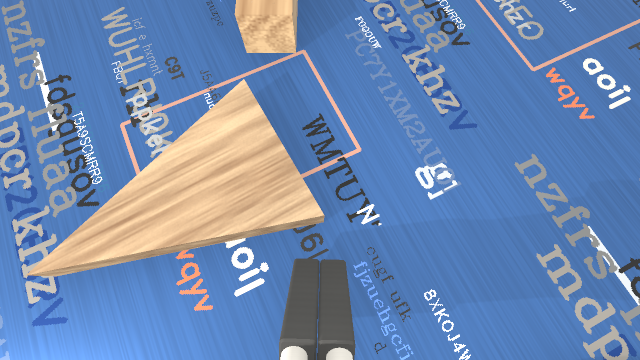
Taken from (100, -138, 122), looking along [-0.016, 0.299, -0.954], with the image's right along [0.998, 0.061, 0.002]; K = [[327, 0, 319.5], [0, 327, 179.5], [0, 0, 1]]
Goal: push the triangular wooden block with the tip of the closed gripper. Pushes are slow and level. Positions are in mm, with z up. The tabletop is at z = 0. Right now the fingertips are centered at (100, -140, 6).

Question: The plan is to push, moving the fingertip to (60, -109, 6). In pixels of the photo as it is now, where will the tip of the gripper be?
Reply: (213, 193)

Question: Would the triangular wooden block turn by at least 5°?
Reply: Yes.
